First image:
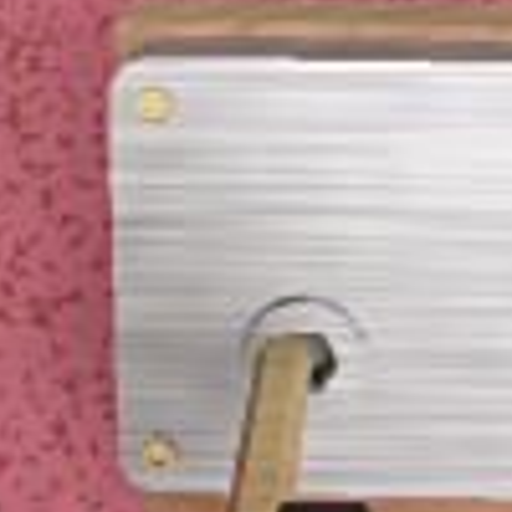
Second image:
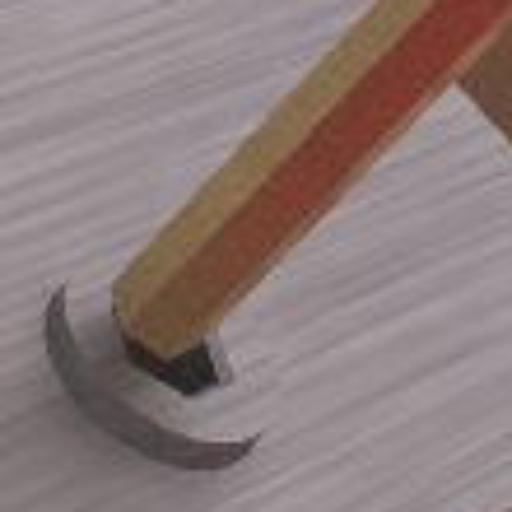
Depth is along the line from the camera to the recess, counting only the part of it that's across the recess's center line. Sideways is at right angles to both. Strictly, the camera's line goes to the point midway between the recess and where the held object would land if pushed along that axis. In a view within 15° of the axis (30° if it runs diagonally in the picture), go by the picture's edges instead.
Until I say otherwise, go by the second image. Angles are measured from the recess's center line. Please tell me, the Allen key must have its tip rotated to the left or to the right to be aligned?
To the right.

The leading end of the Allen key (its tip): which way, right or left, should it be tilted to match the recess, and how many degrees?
Right, 5°

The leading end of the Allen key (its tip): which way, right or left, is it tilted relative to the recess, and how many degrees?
Left, 5°

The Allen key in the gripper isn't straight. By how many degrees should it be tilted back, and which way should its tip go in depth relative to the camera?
3°, tip toward the camera

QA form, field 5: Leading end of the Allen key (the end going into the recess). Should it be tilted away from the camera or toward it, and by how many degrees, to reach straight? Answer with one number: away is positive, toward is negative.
-3°

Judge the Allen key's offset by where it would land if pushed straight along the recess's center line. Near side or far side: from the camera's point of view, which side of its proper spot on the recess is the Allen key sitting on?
Near side

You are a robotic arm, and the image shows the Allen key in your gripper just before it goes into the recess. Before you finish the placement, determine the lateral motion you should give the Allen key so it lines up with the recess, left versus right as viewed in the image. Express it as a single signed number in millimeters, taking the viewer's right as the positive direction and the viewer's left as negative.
+2.1 mm

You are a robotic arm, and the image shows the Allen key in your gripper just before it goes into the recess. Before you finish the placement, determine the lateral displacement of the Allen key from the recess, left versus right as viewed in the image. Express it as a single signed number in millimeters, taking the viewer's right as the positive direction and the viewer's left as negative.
-2.1 mm

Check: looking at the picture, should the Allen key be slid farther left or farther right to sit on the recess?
Farther right
